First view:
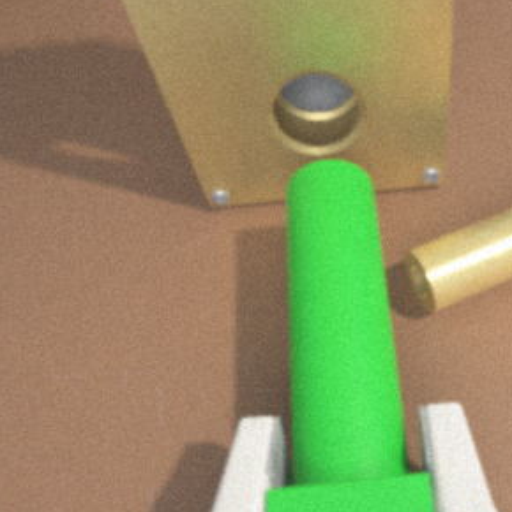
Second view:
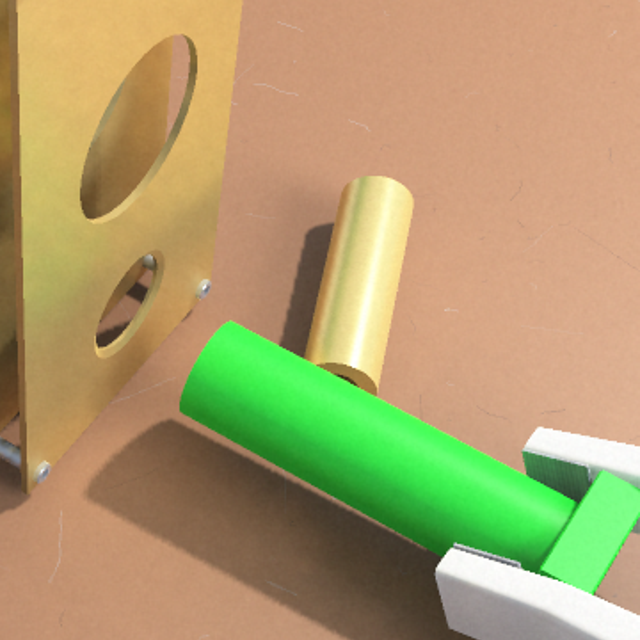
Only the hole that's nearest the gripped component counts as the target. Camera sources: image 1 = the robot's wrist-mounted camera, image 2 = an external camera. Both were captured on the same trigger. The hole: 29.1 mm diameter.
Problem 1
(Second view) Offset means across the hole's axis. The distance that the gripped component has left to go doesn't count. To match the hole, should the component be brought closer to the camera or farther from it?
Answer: Closer
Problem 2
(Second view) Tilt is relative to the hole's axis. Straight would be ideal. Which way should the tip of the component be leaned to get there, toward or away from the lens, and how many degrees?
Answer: Away from the lens, 3°
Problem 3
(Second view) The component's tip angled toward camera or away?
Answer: toward
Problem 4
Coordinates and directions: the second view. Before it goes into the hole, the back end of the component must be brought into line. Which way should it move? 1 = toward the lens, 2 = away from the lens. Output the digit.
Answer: 1
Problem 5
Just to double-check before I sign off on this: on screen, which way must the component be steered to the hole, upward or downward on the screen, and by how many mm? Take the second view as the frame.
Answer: Upward, 5 mm
